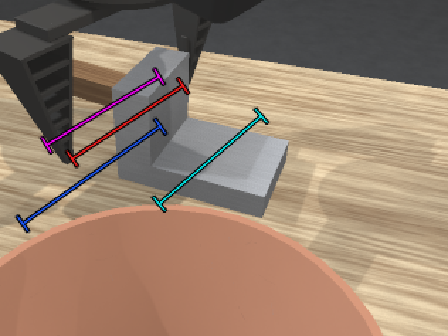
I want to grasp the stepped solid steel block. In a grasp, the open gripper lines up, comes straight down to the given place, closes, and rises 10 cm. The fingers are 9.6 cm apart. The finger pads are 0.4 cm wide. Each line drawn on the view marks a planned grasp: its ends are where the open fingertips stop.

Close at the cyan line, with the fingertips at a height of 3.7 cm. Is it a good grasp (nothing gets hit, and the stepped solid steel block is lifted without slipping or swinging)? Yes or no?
No
